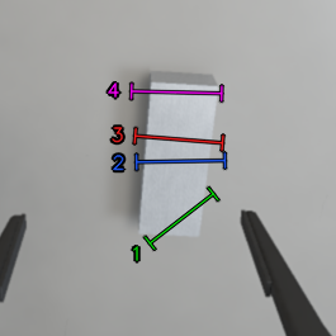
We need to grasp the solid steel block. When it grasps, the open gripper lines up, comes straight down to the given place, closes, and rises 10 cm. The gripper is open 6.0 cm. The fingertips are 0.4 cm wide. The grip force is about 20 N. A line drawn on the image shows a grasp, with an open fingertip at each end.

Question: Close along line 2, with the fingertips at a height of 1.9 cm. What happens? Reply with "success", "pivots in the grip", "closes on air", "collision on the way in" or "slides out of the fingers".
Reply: success
